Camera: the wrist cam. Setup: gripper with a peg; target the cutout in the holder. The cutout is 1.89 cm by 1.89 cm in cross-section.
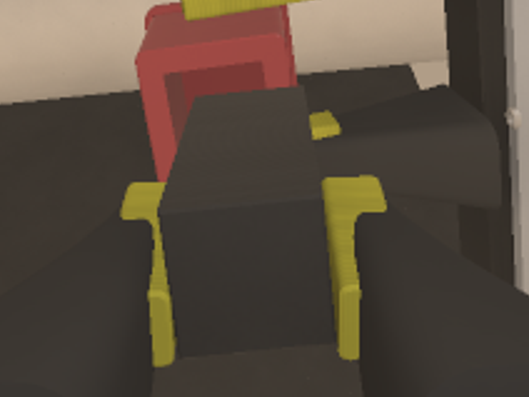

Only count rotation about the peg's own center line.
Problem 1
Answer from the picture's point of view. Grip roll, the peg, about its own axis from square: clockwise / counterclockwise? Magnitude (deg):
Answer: Counterclockwise, 5°
